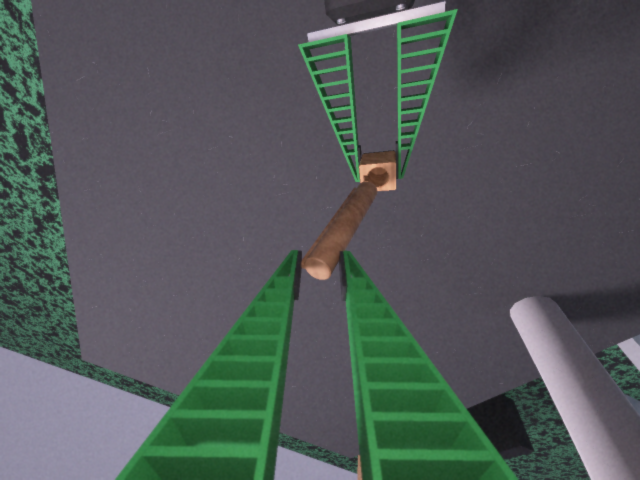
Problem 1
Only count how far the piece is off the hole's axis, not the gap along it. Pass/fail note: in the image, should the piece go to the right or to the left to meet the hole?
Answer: To the right

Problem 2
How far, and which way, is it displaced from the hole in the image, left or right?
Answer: 6.4 mm left

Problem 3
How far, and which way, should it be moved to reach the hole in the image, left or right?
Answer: 6.4 mm right

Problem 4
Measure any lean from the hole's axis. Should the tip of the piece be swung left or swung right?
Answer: It should be swung left.

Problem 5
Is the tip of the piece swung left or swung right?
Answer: It's swung right.

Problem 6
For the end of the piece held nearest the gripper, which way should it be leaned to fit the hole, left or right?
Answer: right

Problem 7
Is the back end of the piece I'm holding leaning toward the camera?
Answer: No.

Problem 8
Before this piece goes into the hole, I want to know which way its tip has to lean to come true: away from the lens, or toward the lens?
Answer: Away from the lens

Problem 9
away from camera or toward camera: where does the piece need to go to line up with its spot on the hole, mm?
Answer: toward camera, 4.0 mm
